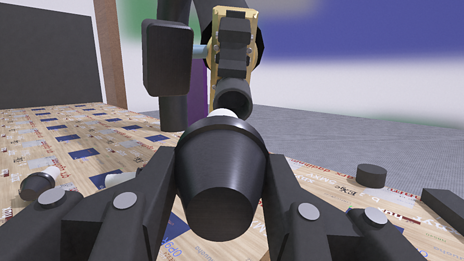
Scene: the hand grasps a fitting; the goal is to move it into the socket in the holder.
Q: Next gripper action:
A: Tilt the fitting's back end 11° away from the viewer, pivoting on its tip. Shift the fitting 5.3 mm to the right and 4.9 mm toward the viewer. Then slide it straight in.
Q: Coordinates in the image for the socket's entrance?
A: [232, 106]
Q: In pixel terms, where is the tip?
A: [222, 125]
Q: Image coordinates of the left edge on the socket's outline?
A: [216, 106]
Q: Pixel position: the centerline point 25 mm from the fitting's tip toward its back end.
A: [221, 143]
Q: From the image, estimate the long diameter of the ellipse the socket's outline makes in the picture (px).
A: 33
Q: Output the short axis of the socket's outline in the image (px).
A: 30
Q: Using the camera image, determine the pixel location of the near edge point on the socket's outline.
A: [233, 91]
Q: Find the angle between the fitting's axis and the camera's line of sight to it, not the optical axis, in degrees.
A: 18
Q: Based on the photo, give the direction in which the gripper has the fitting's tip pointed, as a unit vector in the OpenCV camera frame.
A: [-0.04, -0.33, 0.94]
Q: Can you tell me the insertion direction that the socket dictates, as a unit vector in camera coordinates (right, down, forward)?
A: [0.00, -0.51, 0.86]
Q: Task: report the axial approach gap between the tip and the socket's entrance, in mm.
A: 13.2
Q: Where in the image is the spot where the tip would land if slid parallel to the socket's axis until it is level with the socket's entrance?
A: [223, 114]
